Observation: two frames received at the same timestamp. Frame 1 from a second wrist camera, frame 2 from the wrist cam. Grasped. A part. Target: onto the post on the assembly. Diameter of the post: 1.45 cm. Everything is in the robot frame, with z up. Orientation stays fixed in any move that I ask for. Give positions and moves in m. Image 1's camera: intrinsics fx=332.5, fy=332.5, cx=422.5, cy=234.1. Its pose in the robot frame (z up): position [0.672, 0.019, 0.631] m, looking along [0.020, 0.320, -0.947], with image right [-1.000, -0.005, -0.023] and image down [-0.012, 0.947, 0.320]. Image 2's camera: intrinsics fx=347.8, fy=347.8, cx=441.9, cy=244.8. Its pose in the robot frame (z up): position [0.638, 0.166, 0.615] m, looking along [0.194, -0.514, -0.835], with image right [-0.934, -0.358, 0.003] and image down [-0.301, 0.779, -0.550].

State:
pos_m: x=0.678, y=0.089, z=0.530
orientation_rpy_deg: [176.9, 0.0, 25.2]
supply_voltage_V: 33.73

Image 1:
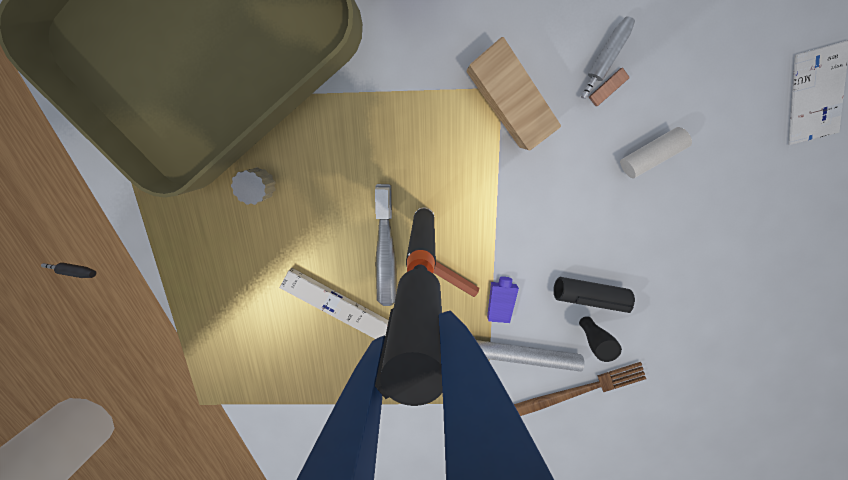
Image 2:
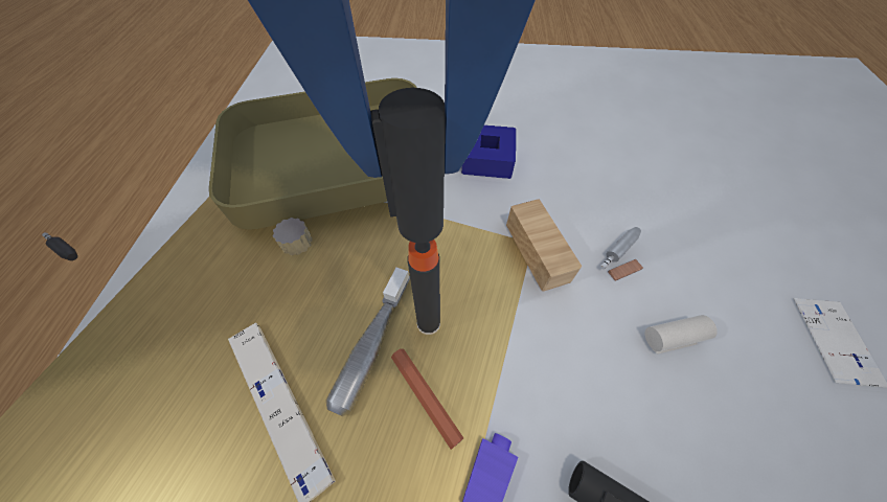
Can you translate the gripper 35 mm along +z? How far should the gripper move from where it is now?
x=0.000, y=0.000, z=0.035

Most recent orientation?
[176.9, 0.0, 25.2]

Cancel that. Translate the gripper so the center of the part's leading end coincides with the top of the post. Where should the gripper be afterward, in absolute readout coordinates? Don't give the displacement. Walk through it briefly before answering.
Now at x=0.678, y=0.089, z=0.530
Move by x=0.000, y=0.000, z=-0.010
x: 0.678 + 0.000 = 0.678
y: 0.089 + 0.000 = 0.089
z: 0.530 - 0.010 = 0.520
Answer: x=0.678, y=0.089, z=0.520
